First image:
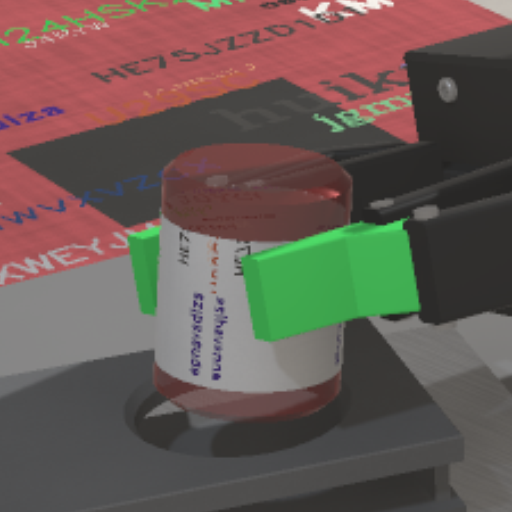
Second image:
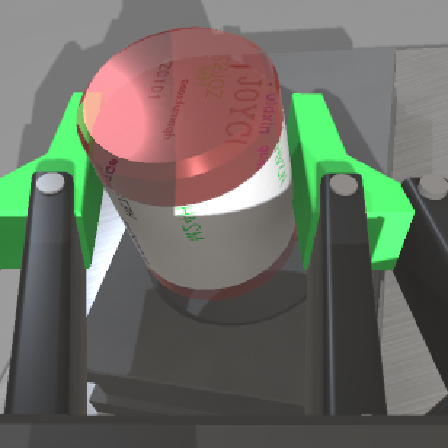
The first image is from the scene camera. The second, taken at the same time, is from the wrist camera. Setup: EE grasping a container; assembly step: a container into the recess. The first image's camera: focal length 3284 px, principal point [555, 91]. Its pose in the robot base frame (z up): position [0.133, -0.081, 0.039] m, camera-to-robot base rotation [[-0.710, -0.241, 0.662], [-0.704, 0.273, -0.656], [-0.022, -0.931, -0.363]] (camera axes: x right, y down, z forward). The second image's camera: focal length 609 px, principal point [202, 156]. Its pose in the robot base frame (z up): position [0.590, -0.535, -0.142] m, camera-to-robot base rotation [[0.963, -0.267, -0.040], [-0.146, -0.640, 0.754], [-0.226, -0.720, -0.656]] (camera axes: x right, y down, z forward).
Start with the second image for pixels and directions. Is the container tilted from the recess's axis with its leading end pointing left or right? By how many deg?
left, 0.1 degrees

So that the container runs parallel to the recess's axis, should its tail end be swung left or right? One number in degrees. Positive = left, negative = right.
0.1

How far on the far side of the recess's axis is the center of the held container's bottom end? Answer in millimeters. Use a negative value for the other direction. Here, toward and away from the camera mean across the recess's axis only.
1

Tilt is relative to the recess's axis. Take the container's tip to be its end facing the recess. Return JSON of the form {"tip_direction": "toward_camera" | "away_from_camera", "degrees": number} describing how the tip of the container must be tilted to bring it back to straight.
{"tip_direction": "toward_camera", "degrees": 8.3}

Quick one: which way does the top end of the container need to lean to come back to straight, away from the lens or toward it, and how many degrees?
Away from the lens, 8.3°
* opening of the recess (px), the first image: [237, 404]
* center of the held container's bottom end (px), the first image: [246, 392]
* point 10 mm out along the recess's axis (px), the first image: [235, 358]
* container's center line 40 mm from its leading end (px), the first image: [256, 196]
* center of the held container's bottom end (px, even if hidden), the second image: [219, 230]
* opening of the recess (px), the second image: [239, 240]
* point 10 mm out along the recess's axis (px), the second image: [231, 211]
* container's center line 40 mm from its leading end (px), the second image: [180, 112]
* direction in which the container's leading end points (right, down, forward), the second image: [0.19, 0.62, 0.76]
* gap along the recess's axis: 4 mm
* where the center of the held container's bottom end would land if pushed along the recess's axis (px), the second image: [222, 242]
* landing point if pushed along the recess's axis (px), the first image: [247, 411]
